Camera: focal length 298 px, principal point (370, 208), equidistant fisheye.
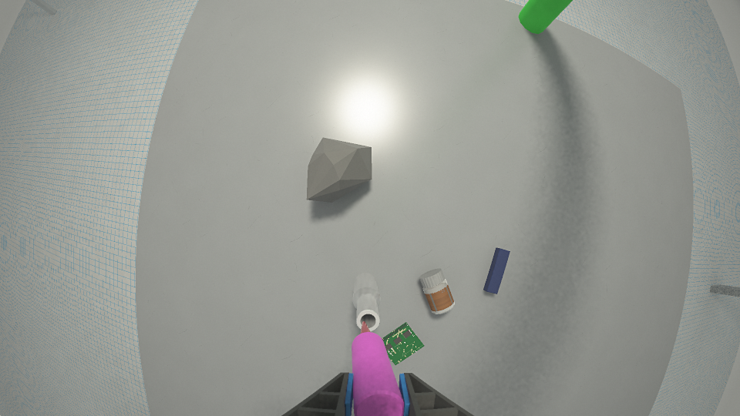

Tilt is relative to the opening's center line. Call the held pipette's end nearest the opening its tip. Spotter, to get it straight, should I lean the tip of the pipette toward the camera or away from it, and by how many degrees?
Toward the camera, 2°
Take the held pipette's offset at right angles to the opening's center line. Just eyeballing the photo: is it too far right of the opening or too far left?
It's too far left.
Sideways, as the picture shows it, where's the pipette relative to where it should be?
Too far left
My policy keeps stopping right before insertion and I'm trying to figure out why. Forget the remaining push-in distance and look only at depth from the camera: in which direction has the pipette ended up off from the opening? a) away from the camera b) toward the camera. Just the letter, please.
b
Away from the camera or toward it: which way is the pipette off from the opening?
toward
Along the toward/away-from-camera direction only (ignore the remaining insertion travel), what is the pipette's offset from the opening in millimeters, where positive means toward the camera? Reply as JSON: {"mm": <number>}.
{"mm": 2.4}
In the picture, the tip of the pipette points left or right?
left
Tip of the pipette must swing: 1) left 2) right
2
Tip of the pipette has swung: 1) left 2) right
1
